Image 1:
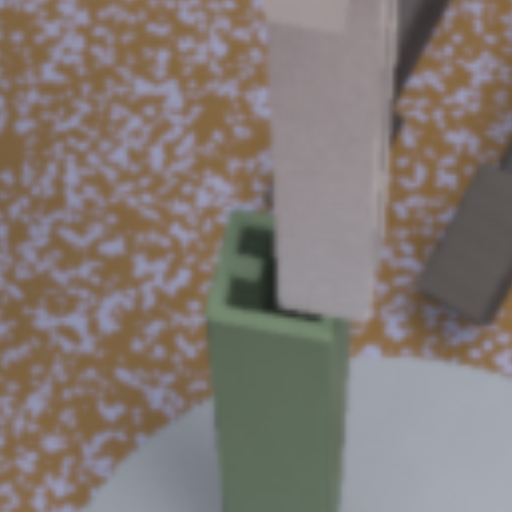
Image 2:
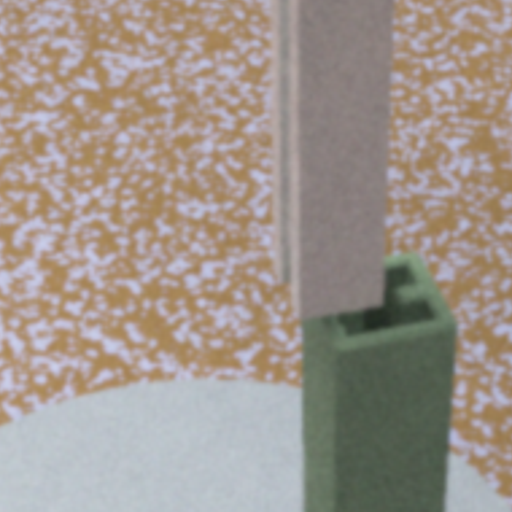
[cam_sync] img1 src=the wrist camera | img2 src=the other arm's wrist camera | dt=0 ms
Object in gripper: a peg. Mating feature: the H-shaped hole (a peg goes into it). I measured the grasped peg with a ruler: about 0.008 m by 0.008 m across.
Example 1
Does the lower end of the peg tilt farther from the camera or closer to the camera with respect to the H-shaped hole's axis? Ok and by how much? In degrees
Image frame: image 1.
1° farther

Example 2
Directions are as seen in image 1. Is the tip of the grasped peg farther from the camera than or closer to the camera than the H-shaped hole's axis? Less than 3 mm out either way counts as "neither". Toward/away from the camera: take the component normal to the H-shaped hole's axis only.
neither

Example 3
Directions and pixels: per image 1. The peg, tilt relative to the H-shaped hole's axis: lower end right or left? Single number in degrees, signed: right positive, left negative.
+1

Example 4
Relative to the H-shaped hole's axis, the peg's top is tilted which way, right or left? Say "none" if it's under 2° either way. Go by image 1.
none
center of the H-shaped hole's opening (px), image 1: [281, 271]
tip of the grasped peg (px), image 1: [331, 276]
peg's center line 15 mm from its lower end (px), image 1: [332, 176]
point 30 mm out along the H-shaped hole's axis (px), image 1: [278, 48]
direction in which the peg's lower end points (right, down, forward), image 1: [-0.01, 0.32, 0.95]
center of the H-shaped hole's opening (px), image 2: [378, 296]
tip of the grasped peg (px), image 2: [327, 286]
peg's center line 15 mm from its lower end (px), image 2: [329, 144]
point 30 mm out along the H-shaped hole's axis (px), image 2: [386, 1]
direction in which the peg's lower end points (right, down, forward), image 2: [-0.04, 0.68, 0.74]
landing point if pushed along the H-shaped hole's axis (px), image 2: [327, 301]
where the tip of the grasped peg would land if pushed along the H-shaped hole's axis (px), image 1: [331, 287]
